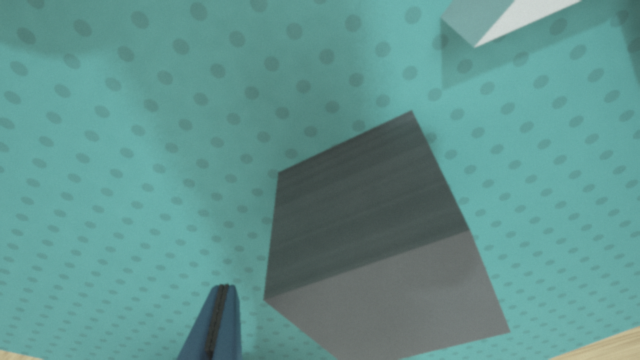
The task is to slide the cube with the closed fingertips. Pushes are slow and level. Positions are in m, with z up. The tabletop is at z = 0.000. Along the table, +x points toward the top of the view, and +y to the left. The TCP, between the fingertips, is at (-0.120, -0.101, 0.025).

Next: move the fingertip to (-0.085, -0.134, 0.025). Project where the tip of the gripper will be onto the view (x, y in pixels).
(314, 223)

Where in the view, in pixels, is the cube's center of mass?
(381, 243)

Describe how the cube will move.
It slides, and turns clockwise by about 30° (seen from above).
